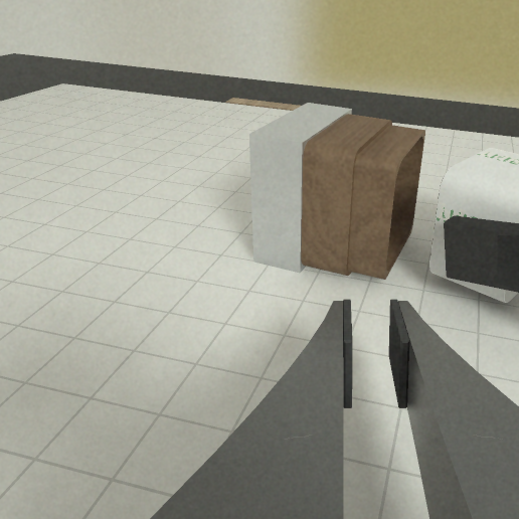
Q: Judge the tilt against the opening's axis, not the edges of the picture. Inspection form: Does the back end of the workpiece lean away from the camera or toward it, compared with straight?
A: The back end leans 19° toward the camera.

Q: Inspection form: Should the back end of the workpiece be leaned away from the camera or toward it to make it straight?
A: The back end should be leaned 19° away from the camera.

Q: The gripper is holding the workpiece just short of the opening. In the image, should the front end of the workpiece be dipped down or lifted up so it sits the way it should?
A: down

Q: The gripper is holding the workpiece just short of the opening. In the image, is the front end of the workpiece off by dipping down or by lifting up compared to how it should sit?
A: up

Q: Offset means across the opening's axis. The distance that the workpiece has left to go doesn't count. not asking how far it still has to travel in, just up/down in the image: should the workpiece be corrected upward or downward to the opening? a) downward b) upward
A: a

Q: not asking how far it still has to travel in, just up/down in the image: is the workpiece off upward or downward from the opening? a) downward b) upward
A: b
